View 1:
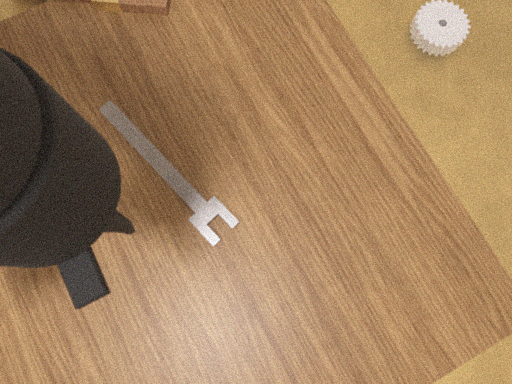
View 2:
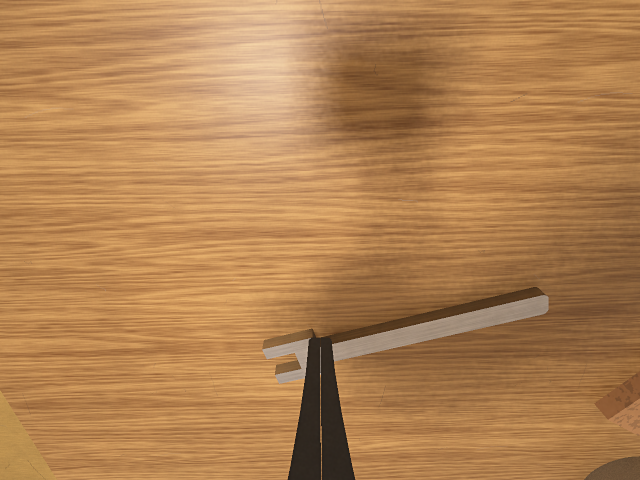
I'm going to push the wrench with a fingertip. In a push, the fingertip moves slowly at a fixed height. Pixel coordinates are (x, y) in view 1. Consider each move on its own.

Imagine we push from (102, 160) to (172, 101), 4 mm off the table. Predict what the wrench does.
It slides, and turns clockwise by about 35° (seen from above).

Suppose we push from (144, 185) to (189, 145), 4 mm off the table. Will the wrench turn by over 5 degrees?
Yes

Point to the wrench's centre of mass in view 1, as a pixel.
(169, 174)

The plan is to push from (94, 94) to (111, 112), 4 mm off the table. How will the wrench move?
It slides along with almost no turn.

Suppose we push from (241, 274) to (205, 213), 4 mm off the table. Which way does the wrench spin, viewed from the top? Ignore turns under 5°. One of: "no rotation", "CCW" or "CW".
no rotation

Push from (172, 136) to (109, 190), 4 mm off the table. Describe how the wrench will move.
It slides, and turns counterclockwise by about 40° (seen from above).

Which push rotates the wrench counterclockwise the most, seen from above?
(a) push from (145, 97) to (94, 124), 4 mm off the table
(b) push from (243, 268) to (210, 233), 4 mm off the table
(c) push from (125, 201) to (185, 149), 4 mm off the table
(a)

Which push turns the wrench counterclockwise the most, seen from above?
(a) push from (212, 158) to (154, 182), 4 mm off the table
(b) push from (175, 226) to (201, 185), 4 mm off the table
(b)

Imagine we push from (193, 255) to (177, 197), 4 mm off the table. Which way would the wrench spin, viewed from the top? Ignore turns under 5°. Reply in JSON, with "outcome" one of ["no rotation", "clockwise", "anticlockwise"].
{"outcome": "no rotation"}

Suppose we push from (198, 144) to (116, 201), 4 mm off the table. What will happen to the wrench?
It slides, and turns counterclockwise by about 30° (seen from above).

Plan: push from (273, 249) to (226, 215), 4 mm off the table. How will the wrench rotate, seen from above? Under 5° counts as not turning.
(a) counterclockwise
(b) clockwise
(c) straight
c
